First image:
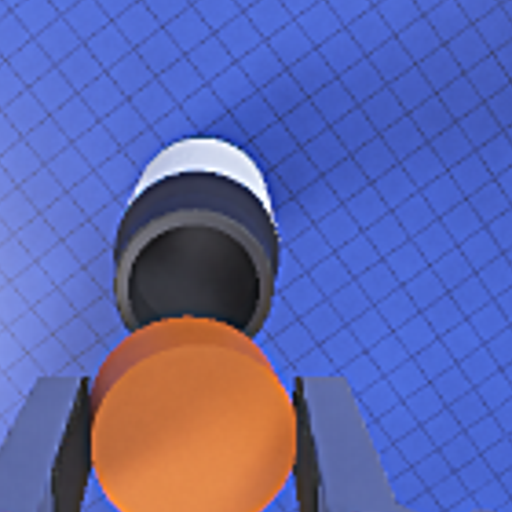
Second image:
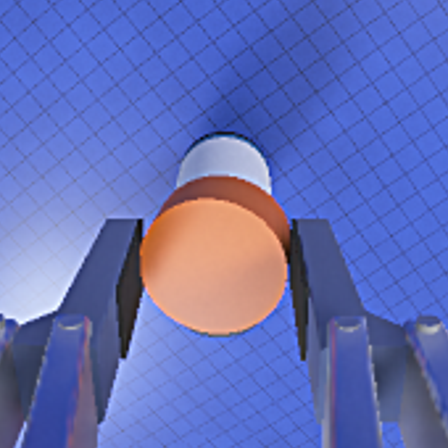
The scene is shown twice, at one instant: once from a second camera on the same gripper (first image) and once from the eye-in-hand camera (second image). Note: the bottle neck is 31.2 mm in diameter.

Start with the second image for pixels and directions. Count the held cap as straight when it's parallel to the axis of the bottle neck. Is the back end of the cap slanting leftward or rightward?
It slants leftward.
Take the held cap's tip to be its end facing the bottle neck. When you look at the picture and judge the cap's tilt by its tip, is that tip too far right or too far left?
The tip is too far right.
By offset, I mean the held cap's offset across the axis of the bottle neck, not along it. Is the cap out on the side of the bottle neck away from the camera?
No
